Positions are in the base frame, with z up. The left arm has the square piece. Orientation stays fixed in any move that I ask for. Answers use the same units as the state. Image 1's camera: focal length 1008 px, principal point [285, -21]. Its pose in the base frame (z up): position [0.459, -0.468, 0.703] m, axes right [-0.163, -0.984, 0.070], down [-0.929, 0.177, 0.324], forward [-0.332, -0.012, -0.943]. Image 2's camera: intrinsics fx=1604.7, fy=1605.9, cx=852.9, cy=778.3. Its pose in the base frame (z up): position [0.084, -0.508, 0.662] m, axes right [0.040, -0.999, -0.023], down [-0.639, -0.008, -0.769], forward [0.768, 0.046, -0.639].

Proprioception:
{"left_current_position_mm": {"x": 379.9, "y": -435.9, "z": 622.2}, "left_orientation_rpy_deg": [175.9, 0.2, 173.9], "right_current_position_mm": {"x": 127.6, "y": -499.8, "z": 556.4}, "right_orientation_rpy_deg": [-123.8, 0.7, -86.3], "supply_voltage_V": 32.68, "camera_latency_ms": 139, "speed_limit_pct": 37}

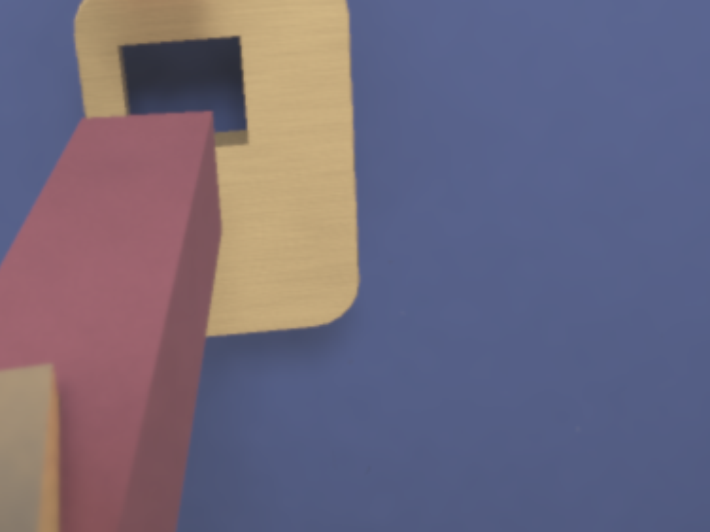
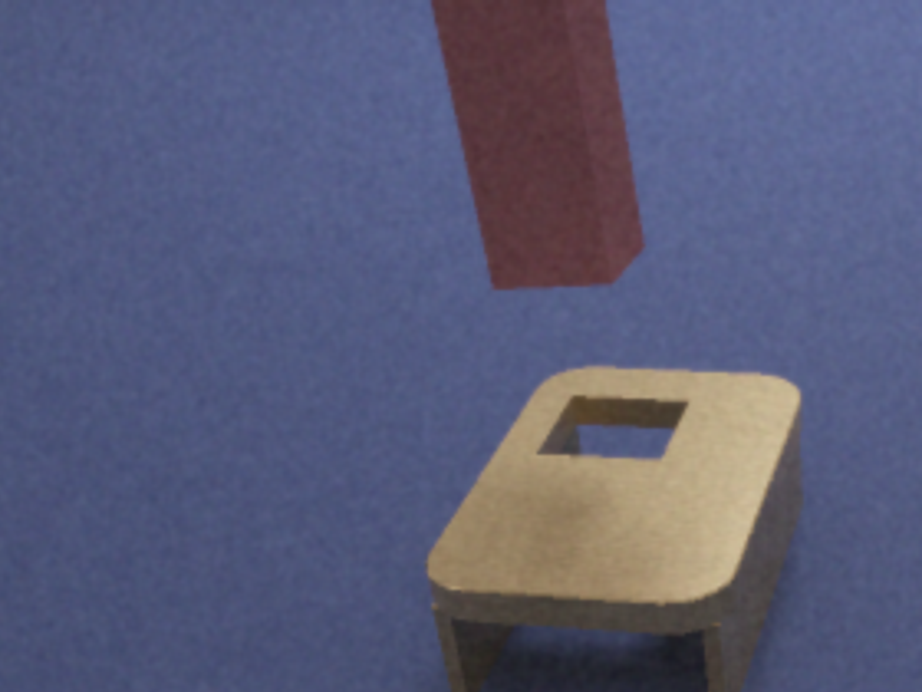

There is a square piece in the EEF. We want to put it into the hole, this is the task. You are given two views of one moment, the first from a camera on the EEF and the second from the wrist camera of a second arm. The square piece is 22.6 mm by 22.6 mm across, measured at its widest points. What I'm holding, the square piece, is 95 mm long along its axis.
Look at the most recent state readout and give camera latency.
139 ms
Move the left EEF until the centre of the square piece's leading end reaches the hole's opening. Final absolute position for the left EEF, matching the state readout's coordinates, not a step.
{"x": 379.0, "y": -440.5, "z": 590.3}
